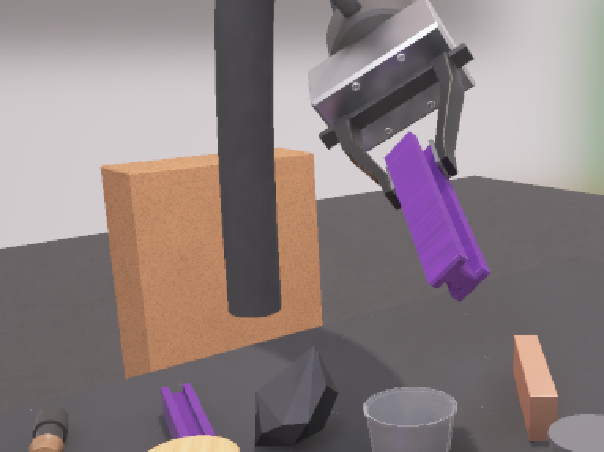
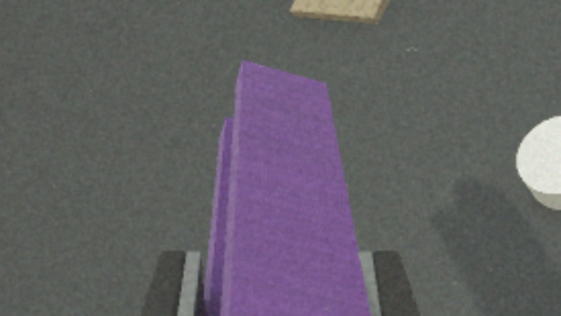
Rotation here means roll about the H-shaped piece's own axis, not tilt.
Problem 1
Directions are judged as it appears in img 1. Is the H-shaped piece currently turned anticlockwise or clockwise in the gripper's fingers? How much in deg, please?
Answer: anticlockwise, 17°
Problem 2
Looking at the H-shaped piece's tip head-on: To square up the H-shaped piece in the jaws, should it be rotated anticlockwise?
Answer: no
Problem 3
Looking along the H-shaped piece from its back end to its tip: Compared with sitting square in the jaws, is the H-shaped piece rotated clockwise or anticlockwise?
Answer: clockwise
